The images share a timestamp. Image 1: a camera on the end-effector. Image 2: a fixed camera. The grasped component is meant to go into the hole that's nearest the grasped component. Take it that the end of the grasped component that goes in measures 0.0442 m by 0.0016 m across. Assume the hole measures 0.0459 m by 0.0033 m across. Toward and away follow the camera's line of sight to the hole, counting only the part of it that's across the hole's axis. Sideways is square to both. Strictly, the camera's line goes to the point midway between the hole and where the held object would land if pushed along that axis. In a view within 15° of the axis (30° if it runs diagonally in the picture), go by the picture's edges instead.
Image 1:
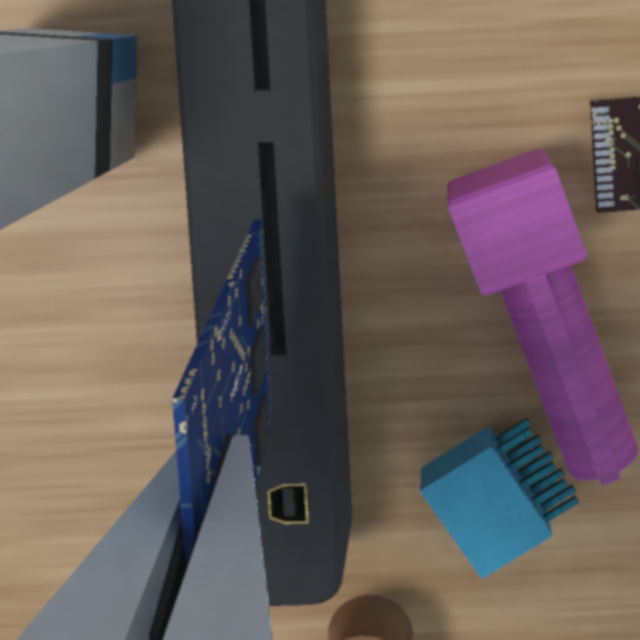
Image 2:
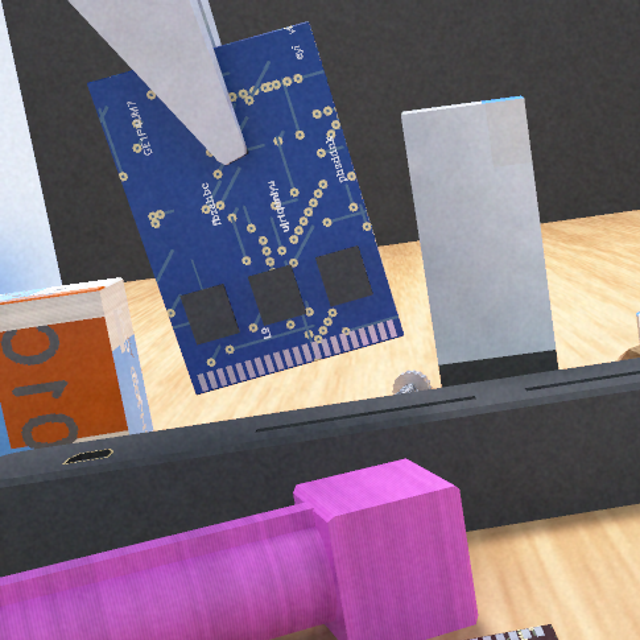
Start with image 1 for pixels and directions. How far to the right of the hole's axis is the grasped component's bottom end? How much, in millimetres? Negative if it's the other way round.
5.9

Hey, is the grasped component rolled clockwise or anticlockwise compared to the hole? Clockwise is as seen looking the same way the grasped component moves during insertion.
Clockwise

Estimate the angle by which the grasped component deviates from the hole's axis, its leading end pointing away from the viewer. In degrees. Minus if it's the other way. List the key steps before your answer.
Leading end at (263, 323)
50 mm back along its center line: (210, 479)
If it were straight, that would be at (203, 437)
The difference has a component of 35.8 px away from the viewer
At about 6.38 px/mm, that's 35.8 / 6.38 = 5.6 mm
Its tail end leans asin(5.6 / 50) = 6° that way, so its leading end points toward the viewer
Answer: -6

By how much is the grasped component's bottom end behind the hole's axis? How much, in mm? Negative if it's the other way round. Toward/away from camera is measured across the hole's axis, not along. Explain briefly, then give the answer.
Image 1: leading end at (263, 323), hole at (272, 250)
Image 2: leading end at (300, 365), hole at (366, 413)
Let g be the gap along the axis, d the offset away from image 1's camera, and s the offset to the right in image 1
s ≈ 5.9 mm
In image 1 it looks 13.0 mm out along the axis: 0.3 g + 0.95 d - 0.04 s = 13.0
In image 2 it looks 12.1 mm out along the axis: 0.98 g + 0.12 d - 0.16 s = 12.1
Solving: g = 12.1 mm, d = 10.1 mm
Answer: 10.1

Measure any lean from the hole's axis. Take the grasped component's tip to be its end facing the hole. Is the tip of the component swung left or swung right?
It's swung left.

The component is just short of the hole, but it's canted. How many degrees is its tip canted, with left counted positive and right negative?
+5°

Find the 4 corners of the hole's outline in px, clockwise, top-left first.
(257, 142), (273, 141), (286, 355), (271, 355)

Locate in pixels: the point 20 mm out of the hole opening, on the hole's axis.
(254, 278)

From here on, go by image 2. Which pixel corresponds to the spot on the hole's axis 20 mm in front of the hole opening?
(351, 319)

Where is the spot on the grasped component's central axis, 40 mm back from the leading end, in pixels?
(238, 174)

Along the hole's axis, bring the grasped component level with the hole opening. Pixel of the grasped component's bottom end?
(310, 422)

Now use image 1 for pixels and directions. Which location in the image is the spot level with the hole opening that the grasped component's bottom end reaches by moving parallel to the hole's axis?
(273, 304)
